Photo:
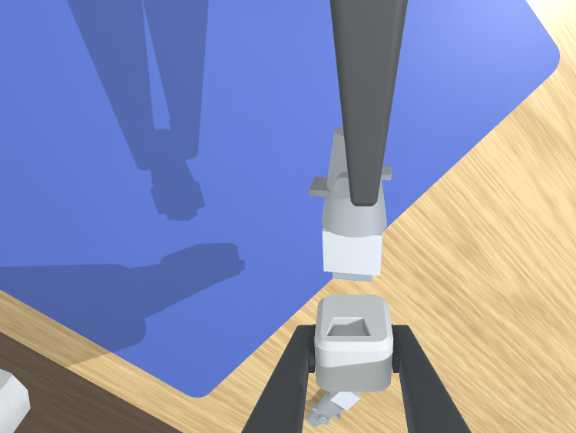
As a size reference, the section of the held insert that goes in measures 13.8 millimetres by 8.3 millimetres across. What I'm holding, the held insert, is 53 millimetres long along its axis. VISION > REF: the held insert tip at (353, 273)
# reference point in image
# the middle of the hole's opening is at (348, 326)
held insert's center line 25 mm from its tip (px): (354, 212)
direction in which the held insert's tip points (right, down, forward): [0.00, 0.85, 0.52]
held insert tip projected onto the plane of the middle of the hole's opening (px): (353, 326)
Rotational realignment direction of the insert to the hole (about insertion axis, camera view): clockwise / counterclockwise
counterclockwise
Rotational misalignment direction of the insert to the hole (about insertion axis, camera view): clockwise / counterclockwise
clockwise
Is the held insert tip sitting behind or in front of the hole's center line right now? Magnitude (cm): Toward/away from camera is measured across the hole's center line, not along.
behind, 0.01 cm
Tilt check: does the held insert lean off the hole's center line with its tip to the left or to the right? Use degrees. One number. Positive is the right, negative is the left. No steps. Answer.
0.0
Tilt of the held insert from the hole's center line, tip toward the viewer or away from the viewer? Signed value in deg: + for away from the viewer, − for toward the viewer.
7.5
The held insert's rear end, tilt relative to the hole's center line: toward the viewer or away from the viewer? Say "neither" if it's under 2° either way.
toward
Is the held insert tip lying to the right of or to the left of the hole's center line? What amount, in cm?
right, 0.18 cm
